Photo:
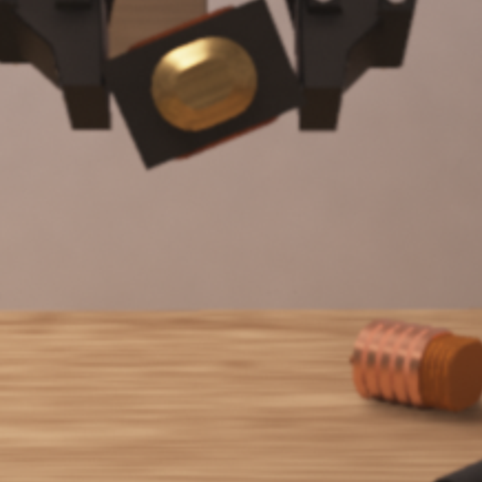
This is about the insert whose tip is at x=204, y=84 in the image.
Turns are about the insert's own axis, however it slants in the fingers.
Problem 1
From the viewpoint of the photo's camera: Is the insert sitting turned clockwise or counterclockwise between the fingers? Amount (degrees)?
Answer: counterclockwise, 22 degrees
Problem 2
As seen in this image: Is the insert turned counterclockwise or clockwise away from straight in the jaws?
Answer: counterclockwise
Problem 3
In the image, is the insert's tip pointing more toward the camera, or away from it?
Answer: toward
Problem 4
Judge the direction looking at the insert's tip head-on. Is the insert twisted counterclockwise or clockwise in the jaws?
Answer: counterclockwise
